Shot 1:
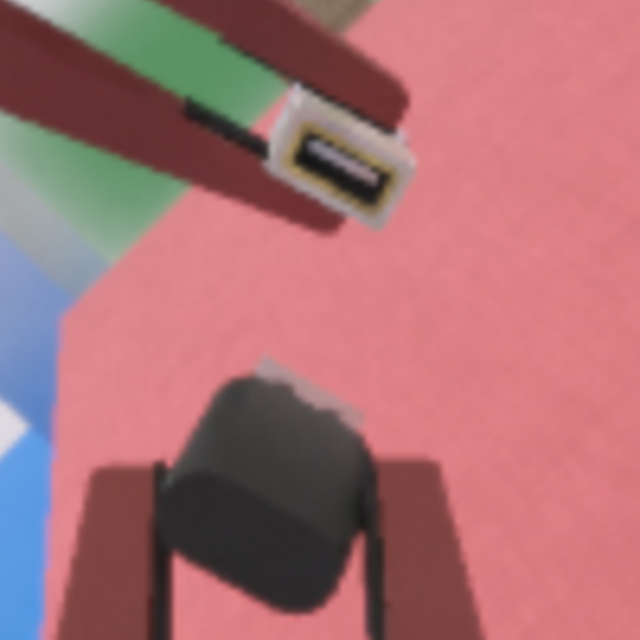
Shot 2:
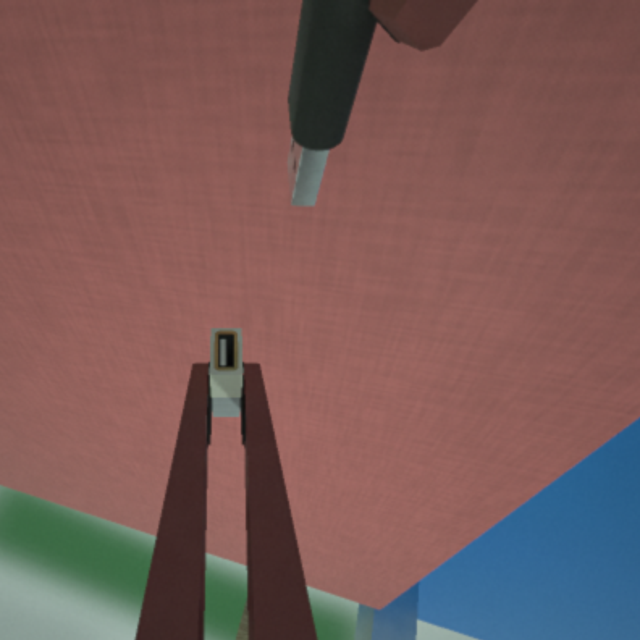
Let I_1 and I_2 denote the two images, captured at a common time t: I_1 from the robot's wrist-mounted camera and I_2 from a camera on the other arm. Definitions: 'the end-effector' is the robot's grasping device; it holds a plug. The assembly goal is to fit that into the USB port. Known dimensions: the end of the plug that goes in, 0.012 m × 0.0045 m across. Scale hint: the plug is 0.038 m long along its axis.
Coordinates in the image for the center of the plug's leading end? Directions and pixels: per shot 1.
(304, 401)
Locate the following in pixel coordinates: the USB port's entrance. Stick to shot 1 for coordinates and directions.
(341, 169)
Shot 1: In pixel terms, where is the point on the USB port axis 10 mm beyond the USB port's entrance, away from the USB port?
(342, 185)
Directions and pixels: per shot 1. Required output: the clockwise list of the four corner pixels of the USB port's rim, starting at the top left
(307, 128), (392, 176), (374, 209), (289, 162)
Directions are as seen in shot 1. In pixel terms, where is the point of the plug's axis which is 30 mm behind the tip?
(263, 506)
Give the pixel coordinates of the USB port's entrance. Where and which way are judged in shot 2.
(226, 350)
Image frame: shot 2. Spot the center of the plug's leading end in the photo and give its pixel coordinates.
(300, 184)
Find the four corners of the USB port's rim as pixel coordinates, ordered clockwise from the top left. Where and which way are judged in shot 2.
(218, 333), (234, 333), (234, 367), (217, 367)
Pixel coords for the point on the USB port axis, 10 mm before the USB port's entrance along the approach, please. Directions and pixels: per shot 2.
(226, 328)
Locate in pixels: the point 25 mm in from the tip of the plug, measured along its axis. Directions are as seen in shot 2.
(335, 20)
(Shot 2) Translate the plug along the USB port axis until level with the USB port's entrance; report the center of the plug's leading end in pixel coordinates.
(274, 342)
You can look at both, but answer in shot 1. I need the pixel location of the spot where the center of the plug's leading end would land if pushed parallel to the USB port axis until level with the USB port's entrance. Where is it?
(307, 276)
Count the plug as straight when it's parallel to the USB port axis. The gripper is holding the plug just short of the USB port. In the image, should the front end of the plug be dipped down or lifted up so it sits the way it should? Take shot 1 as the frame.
up
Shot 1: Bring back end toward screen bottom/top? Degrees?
Toward screen bottom, 2°
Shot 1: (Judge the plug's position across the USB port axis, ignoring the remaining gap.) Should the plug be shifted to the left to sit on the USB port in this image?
No
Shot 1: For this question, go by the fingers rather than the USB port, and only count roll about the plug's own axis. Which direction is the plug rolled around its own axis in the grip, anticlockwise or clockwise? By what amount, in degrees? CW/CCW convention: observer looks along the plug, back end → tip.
clockwise, 30°
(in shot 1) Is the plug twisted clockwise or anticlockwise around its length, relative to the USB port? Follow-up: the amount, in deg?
0°
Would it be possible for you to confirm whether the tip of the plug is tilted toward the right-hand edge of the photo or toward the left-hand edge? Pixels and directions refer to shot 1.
It is tilted toward the right-hand edge.
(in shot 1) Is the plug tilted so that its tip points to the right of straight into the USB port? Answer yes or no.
yes
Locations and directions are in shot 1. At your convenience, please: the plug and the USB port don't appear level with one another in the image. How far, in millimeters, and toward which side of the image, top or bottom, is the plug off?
Toward the bottom, 13.8 mm
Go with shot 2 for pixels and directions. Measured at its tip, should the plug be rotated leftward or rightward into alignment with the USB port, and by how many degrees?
Rightward, 2°
